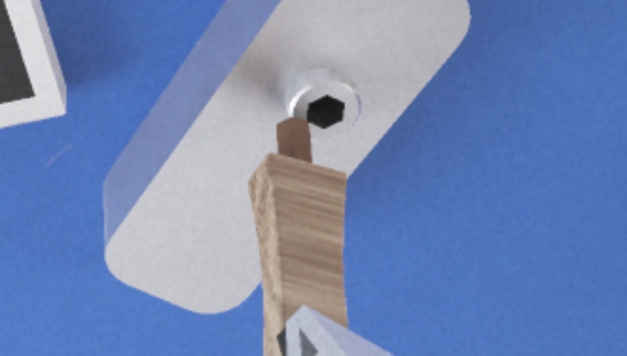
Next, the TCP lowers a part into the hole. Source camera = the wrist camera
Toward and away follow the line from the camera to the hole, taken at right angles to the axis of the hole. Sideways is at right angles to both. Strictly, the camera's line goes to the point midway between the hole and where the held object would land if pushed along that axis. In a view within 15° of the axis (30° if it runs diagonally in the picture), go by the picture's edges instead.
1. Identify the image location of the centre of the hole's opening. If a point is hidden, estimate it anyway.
[325, 112]
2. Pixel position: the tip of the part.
[293, 128]
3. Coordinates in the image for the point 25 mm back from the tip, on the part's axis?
[302, 281]
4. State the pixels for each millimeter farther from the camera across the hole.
5.8
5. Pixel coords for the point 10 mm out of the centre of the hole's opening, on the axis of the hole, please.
[342, 154]
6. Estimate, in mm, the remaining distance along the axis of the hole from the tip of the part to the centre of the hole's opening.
1 mm
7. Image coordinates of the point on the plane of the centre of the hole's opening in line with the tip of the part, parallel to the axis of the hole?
[292, 125]
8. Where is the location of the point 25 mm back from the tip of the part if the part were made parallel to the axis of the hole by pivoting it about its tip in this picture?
[332, 249]
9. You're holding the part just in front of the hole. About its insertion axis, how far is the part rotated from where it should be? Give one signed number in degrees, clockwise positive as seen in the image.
-12°
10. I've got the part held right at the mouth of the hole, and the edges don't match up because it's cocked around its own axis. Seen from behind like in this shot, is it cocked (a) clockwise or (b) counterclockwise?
b
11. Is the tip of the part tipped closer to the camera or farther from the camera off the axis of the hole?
Closer
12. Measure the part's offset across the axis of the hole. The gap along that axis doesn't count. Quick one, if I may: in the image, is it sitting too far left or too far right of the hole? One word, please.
left
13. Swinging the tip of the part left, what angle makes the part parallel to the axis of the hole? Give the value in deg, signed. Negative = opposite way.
11
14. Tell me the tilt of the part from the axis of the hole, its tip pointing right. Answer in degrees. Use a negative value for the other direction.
11
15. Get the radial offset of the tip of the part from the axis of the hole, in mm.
5 mm
